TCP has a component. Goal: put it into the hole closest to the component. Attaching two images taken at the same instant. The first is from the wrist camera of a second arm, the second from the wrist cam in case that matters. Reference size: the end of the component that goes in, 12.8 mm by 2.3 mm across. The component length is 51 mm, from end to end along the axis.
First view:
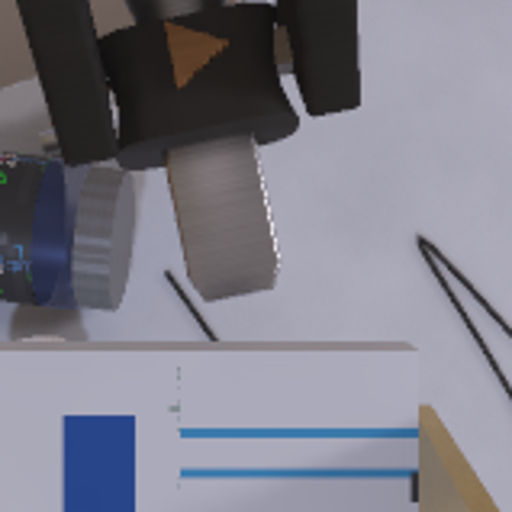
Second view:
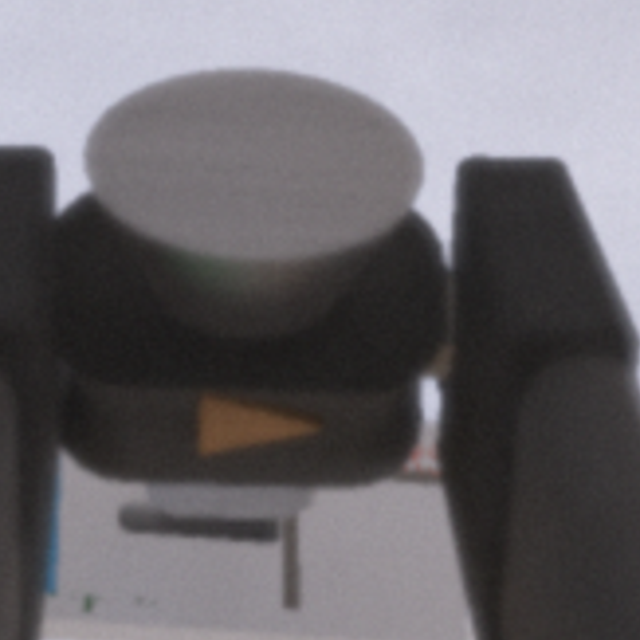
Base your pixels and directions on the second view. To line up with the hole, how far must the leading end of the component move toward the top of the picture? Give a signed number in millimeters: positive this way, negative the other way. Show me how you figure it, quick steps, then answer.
Tip at (230, 507), hole at (200, 521)
Gap along the axis ≈ 6.9 mm
Pushed straight in, it lands at (210, 538)
Its miss has a component of 15.6 px toward the bottom of the picture
Scale that way ≈ 11.73 px/mm
Offset = 15.6 / 11.73 = 1.3 mm
Answer: +1.3

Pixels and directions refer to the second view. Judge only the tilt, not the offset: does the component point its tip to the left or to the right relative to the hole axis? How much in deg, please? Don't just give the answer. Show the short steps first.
Tip at (230, 507)
50 mm back along its center line: (254, 170)
If it were straight, that would be at (432, 189)
The difference has a component of 174.6 px to the left
At about 17.17 px/mm, that's 174.6 / 17.17 = 10.2 mm
Its back end leans asin(10.2 / 50) = 12° that way, so its tip points to the right
Answer: Right, 12°

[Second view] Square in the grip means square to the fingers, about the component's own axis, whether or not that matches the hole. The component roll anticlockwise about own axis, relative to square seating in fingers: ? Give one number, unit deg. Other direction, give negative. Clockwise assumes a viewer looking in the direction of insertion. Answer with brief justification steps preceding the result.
Across its tip, its midline runs from (168, 505) to (292, 508)
Square in the fingers, that would run from (168, 506) to (292, 507)
So it's rolled about 1° clockwise
Answer: -1
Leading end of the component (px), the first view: (239, 295)
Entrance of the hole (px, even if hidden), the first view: (233, 347)
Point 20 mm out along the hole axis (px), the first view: (233, 201)
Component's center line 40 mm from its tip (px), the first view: (179, 7)
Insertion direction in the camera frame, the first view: [0.00, 1.00, -0.01]
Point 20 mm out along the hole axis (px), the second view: (261, 422)
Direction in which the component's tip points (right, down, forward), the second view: [-0.11, 0.41, 0.90]
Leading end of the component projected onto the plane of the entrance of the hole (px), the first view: (239, 346)

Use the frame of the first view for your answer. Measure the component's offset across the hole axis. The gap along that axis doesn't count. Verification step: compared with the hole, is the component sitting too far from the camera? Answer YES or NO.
NO

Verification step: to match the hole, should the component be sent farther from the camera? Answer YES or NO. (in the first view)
YES
